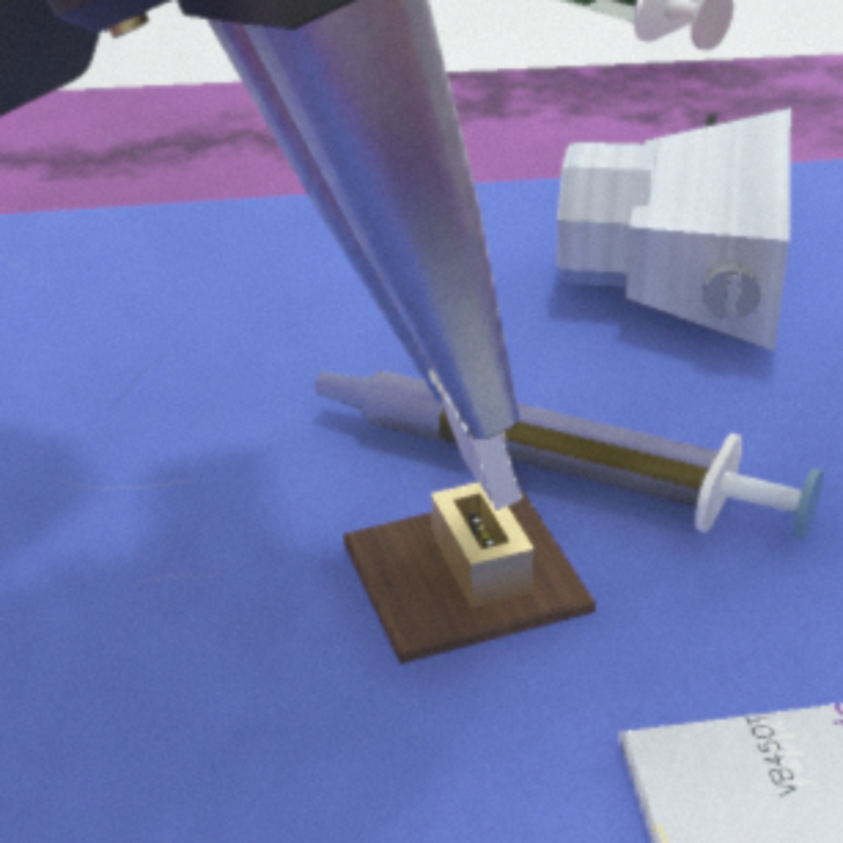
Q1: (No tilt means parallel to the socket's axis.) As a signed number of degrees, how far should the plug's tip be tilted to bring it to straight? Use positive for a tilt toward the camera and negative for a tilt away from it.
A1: +15°

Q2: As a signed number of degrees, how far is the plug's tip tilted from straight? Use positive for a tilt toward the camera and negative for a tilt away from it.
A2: -15°

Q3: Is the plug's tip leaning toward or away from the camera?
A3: It's leaning away from the camera.

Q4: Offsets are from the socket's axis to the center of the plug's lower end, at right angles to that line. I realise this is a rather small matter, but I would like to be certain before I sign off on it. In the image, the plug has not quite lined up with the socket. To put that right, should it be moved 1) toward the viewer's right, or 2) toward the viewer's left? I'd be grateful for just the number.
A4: 2

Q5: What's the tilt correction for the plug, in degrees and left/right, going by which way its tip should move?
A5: 11° left

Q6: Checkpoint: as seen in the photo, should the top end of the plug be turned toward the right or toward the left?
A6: right

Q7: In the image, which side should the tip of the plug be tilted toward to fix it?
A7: Left
